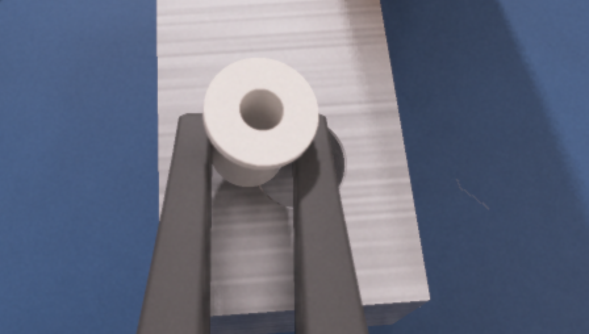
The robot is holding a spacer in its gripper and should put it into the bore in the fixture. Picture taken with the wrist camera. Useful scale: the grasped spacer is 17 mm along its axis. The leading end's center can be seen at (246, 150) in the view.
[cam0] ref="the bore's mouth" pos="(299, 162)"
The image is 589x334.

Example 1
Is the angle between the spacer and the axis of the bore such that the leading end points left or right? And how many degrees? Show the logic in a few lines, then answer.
Leading end at (246, 150)
10 mm back along its center line: (255, 127)
If it were straight, that would be at (246, 129)
The difference has a component of 8.6 px right
At about 6.67 px/mm, that's 8.6 / 6.67 = 1.3 mm
Its tail end leans asin(1.3 / 10) = 7° that way, so its leading end points left
Final answer: 7° left
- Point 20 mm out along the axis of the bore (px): (307, 120)
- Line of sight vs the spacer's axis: 21°
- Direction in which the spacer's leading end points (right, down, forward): [-0.13, 0.49, 0.86]
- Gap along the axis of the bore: 4.5 mm
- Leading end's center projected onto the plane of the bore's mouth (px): (246, 158)
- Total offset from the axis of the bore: 8.8 mm
